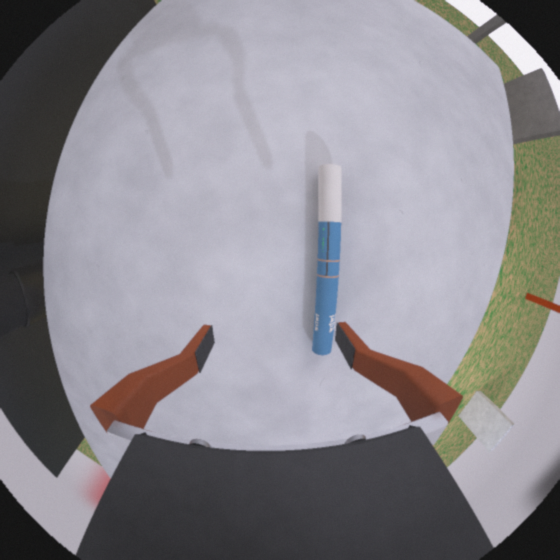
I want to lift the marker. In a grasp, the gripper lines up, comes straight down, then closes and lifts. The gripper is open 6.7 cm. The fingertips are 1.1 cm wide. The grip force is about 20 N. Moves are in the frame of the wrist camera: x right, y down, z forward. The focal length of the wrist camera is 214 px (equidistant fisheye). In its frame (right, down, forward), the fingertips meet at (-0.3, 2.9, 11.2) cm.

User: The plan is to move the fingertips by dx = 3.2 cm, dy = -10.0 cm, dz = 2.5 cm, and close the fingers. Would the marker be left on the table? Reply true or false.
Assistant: false
